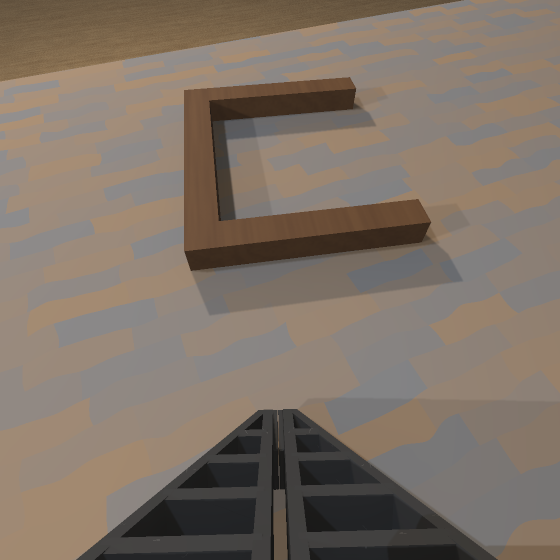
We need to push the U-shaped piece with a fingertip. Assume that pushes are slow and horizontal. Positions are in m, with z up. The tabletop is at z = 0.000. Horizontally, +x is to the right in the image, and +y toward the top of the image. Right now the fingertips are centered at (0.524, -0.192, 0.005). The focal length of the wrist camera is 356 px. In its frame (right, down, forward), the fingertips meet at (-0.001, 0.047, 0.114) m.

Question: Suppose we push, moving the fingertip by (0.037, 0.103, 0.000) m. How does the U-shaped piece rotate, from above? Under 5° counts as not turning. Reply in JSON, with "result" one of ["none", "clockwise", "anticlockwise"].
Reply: {"result": "anticlockwise"}

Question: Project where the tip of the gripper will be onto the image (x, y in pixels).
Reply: (353, 204)

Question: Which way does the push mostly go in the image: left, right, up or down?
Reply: up

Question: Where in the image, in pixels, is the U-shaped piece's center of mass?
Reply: (258, 157)

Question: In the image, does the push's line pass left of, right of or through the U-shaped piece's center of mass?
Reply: Right of it
